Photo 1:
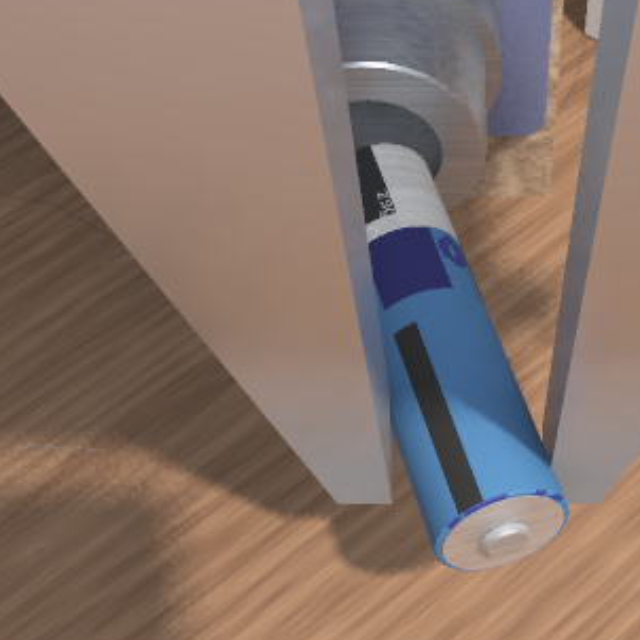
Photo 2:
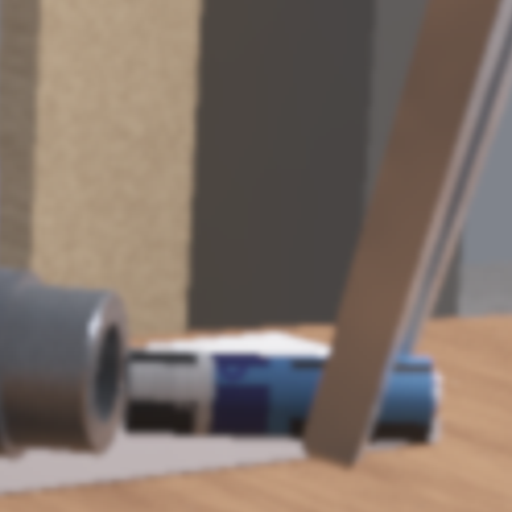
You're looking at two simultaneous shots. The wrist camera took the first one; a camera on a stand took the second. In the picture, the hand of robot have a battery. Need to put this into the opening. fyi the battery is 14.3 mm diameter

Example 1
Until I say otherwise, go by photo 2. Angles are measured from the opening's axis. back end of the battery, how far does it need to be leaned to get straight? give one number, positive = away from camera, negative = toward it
-17°

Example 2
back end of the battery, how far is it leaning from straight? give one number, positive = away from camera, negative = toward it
+17°

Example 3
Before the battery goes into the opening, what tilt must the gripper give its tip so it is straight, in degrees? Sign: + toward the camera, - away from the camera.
-17°

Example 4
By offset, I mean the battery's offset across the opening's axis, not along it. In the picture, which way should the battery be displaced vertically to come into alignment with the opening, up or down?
Up

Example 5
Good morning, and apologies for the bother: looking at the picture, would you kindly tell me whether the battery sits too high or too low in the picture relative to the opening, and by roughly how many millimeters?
Too low, by 2.6 mm

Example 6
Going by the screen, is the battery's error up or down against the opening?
The error is down on the screen.

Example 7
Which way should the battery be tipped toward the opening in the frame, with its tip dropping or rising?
rising
